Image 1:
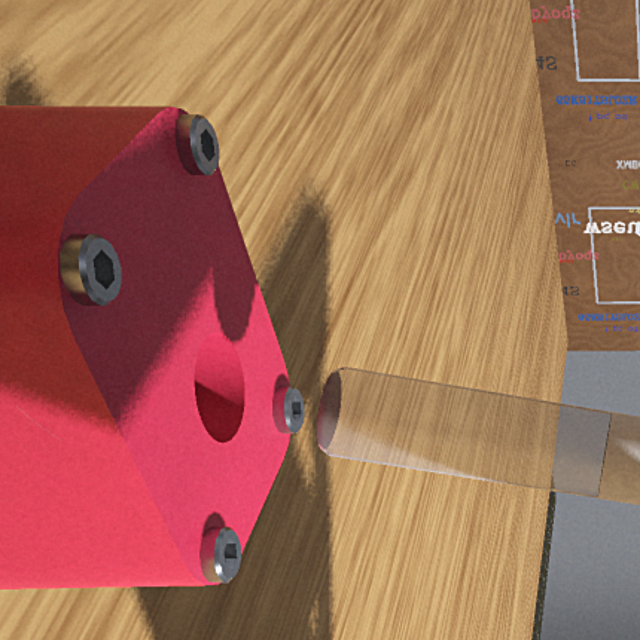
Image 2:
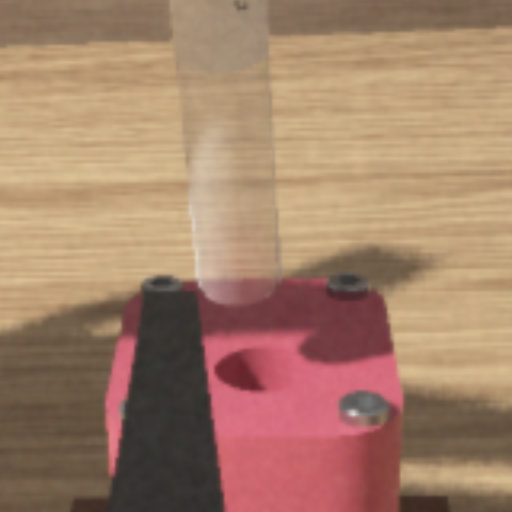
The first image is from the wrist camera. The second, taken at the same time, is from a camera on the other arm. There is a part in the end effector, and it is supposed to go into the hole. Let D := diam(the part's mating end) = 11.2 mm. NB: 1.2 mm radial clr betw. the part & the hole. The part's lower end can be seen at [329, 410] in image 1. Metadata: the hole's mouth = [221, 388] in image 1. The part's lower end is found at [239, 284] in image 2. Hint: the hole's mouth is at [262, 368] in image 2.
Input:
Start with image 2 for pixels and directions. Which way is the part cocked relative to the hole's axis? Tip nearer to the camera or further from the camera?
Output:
Further

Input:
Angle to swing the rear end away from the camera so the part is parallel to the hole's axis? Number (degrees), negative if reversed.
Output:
11.2

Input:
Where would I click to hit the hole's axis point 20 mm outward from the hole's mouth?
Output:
[261, 234]

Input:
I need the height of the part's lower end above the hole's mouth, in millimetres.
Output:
14 mm

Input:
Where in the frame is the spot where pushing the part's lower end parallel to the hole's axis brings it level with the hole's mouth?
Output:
[241, 373]

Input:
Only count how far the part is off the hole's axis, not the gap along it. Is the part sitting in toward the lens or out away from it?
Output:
in

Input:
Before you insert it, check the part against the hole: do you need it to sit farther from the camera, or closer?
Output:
Farther

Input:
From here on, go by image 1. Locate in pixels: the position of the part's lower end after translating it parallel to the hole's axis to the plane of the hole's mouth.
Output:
[216, 411]

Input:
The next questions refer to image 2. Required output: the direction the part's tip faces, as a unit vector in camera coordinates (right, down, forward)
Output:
[0.10, 0.76, 0.64]

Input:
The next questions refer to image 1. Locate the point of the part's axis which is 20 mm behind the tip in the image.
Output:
[495, 437]

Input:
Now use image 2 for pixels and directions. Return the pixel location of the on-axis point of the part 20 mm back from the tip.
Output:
[229, 153]

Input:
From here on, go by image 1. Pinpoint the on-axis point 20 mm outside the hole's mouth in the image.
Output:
[386, 386]

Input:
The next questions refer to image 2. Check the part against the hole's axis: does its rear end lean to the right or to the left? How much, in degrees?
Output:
Left, 2.7 degrees

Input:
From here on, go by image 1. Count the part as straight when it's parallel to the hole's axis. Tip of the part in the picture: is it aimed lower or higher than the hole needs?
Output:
higher

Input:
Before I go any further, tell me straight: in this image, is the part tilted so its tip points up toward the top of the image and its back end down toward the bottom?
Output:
Yes

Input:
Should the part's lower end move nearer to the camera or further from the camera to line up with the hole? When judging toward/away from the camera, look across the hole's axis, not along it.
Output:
Further

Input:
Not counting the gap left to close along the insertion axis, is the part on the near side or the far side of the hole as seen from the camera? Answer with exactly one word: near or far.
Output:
near
